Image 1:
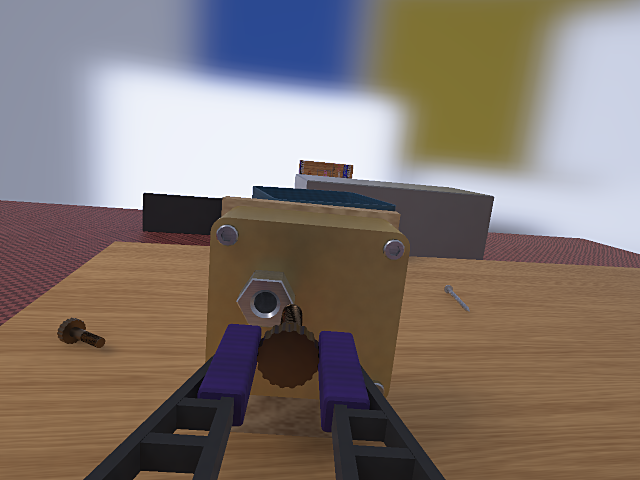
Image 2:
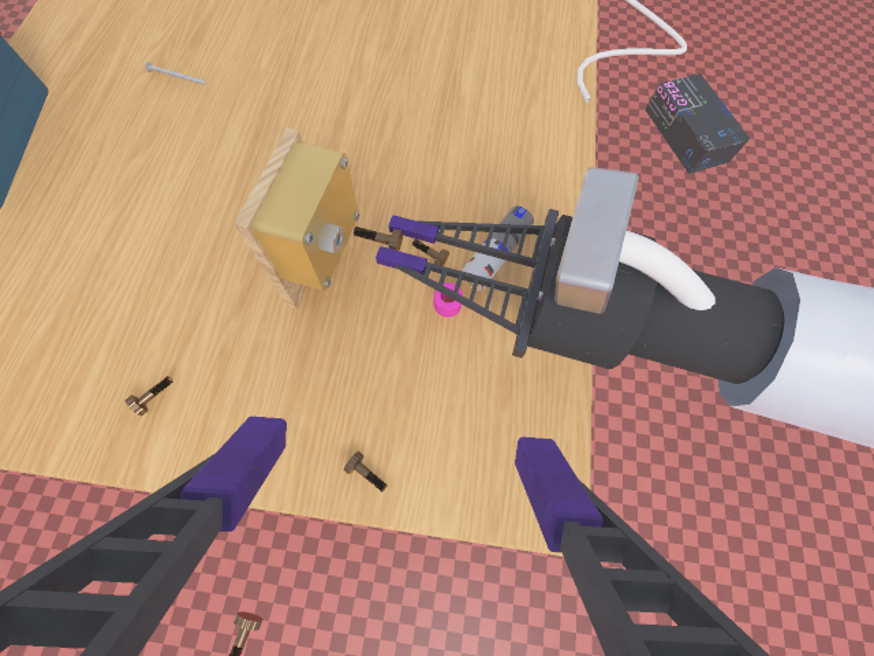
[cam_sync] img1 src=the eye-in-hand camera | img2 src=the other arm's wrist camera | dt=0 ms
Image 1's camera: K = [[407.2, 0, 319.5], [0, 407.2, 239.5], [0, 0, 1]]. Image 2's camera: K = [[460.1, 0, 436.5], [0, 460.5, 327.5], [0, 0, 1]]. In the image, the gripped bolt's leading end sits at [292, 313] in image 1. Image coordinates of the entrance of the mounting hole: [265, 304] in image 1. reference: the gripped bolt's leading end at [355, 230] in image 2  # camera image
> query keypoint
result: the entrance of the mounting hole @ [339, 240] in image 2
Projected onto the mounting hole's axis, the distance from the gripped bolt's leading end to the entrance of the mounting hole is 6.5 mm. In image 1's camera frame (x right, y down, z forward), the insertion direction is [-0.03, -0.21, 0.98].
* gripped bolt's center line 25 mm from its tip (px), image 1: [288, 355]
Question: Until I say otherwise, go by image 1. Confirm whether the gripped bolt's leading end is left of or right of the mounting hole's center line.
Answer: right
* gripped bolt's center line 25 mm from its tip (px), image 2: [395, 241]
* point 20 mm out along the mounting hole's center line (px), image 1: [257, 332]
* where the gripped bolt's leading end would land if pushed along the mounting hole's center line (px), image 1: [292, 304]
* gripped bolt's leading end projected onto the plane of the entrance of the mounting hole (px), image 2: [344, 228]
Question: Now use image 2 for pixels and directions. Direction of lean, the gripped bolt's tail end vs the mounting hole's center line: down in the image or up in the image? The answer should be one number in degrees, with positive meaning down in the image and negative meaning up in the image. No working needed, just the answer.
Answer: 0
